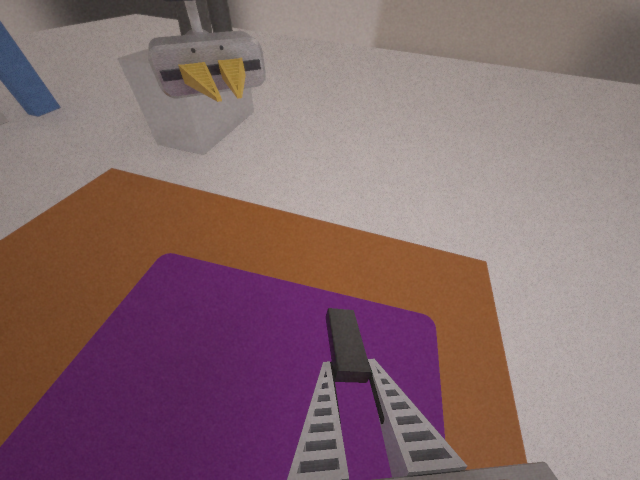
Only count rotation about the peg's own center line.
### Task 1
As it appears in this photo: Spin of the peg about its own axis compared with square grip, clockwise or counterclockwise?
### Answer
clockwise
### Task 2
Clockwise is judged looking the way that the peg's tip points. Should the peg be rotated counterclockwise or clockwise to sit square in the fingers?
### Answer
counterclockwise
